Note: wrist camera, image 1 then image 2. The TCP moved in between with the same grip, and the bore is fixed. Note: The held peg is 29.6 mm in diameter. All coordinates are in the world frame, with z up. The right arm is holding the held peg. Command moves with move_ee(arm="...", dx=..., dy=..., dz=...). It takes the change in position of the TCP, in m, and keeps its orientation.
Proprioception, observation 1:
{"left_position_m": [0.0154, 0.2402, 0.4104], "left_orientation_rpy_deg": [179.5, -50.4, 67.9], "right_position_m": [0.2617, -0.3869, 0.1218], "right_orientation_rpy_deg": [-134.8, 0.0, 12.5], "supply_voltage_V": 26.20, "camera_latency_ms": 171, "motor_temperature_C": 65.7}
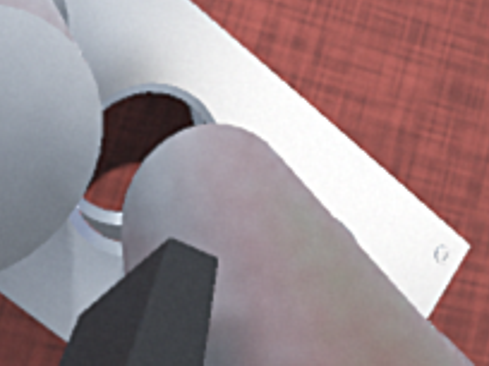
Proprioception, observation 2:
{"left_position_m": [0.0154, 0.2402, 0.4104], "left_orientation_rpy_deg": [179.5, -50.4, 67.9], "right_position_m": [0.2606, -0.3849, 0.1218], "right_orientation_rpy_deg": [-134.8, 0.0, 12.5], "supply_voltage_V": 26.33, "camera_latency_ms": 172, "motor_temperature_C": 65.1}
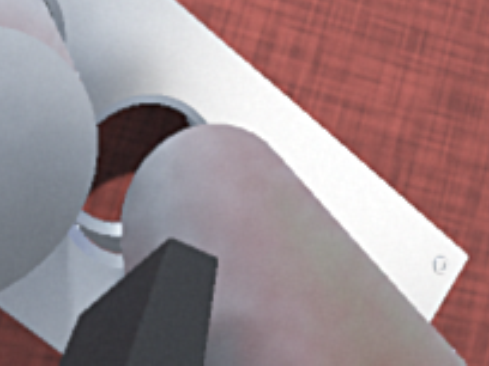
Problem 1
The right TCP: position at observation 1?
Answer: [0.2617, -0.3869, 0.1218]
